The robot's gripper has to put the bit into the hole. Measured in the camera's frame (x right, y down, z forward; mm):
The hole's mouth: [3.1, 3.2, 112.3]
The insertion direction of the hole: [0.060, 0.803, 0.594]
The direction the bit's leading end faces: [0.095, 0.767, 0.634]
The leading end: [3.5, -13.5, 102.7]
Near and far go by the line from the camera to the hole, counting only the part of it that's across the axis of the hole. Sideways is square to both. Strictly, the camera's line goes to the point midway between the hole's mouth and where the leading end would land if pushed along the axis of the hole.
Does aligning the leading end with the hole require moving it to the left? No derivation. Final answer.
yes
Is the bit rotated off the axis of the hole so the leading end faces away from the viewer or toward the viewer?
away
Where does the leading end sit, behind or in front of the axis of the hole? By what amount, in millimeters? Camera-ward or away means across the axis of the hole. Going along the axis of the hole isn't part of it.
behind, 2 mm
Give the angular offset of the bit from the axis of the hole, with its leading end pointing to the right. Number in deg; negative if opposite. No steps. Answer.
2
